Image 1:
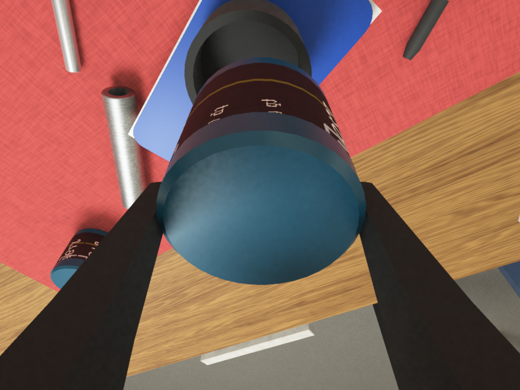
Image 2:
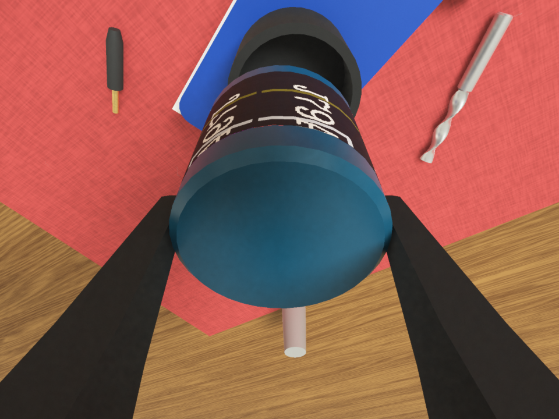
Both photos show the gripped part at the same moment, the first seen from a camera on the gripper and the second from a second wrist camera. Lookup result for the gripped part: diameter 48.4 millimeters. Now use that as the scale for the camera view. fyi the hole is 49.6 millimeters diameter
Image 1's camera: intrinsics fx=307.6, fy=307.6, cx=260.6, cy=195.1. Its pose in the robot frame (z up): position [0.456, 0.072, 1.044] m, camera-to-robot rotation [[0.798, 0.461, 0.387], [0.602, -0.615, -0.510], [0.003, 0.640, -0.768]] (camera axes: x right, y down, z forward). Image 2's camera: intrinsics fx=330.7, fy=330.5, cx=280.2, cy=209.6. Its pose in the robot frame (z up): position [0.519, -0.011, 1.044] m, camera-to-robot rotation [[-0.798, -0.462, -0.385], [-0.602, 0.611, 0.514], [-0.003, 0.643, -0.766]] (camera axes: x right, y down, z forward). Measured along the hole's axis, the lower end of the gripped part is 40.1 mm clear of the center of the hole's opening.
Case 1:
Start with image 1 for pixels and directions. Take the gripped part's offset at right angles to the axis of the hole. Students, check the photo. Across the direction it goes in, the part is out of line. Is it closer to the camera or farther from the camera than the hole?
Farther
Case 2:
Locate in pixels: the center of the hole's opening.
[248, 82]
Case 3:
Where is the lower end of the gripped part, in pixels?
[261, 127]
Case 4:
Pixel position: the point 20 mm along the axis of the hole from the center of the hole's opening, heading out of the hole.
[246, 100]
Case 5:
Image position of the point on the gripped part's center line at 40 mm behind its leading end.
[261, 201]
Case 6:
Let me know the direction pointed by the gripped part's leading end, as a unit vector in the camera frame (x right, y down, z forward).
[0.00, -0.64, 0.77]
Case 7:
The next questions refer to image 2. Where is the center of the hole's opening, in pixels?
[294, 97]
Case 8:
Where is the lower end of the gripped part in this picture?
[280, 139]
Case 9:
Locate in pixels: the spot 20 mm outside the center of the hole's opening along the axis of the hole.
[295, 118]
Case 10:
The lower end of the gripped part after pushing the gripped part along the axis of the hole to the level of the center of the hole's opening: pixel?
[280, 94]
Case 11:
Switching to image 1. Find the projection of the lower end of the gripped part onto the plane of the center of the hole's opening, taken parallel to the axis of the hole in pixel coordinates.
[260, 86]
